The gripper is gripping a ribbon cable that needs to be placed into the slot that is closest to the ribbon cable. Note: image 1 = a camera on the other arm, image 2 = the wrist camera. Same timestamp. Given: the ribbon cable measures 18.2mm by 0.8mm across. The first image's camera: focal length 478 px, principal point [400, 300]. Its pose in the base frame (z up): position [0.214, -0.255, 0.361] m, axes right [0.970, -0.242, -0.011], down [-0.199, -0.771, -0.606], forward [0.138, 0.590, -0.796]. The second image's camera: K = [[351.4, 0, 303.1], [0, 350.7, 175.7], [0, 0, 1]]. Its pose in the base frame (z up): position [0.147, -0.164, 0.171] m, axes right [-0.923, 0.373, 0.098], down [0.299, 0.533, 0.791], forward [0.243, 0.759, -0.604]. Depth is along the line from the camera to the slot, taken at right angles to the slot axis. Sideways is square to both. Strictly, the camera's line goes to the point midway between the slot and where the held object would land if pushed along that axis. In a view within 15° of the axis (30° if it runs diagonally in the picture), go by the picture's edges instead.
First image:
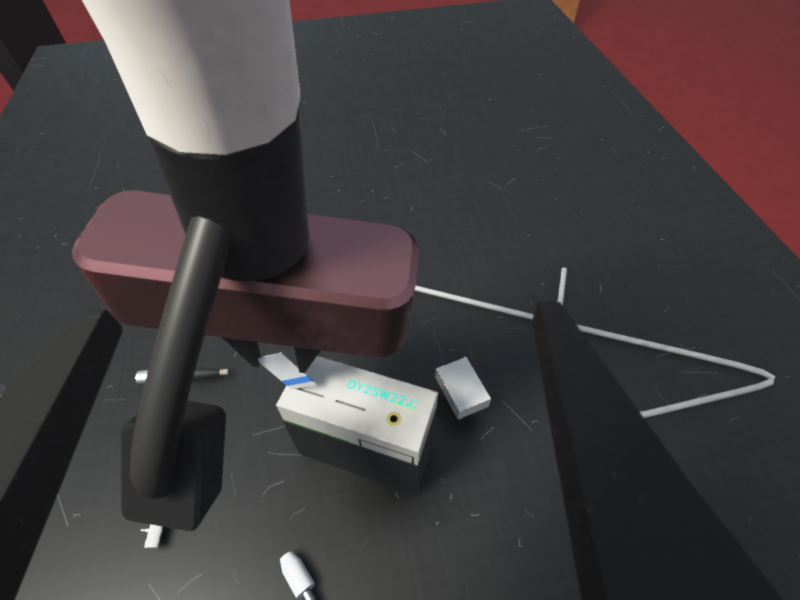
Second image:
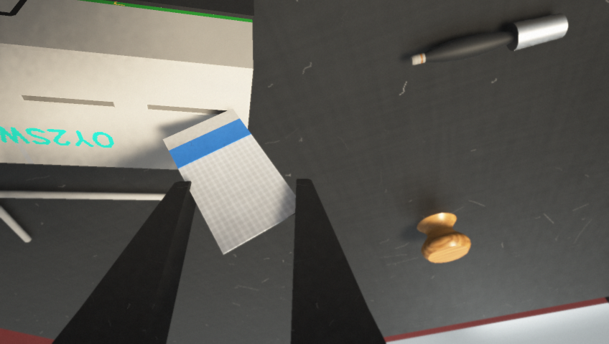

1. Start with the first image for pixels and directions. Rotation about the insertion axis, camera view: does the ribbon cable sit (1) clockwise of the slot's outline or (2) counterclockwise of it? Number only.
2

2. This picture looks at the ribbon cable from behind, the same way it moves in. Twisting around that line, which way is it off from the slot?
Counterclockwise.

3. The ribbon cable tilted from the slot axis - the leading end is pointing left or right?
right

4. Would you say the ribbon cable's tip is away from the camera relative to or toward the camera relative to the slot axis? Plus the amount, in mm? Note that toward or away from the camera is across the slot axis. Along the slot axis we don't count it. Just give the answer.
2.3 mm away

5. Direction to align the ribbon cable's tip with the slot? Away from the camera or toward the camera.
toward

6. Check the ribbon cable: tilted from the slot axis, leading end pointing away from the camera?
no

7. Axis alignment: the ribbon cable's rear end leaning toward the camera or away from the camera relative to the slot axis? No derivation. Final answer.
away

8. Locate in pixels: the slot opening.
[309, 391]

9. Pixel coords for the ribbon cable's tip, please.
[303, 386]

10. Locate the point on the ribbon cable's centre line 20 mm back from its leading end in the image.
[283, 368]

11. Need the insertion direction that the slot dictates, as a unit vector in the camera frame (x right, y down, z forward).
[0.01, 0.61, 0.80]

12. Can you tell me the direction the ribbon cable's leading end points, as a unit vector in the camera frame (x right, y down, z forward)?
[0.45, 0.62, 0.65]

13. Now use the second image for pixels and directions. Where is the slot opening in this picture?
[188, 110]

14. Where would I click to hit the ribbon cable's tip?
[199, 124]

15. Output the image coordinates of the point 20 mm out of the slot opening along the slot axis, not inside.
[178, 174]

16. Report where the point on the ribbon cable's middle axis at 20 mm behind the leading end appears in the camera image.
[235, 182]

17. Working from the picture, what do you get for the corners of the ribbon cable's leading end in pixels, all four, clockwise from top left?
[162, 139], [232, 108], [233, 110], [163, 141]

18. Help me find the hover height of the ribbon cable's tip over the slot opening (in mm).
4.2

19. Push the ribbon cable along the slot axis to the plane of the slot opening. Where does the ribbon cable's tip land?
[200, 112]

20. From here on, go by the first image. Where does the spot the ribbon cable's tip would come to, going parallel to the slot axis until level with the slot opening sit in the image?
[305, 389]

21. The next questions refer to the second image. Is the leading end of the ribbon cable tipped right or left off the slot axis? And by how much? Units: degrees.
26 deg left
